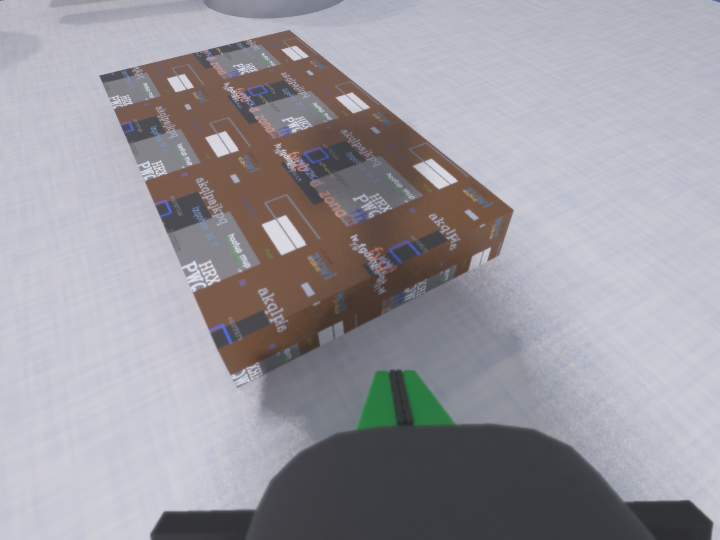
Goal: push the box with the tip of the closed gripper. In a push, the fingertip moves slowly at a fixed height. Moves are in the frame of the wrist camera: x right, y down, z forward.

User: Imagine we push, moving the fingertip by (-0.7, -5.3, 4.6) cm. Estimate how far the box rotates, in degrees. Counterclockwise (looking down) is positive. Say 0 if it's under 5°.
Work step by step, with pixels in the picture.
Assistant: The push goes from (395, 388) to (370, 234).
In the picture, it goes mostly up.
The center of mass is at (271, 153).
The push's line passes right of the center of mass.
Pushing up, right of the center of mass, turns it counterclockwise.
Answer: 7
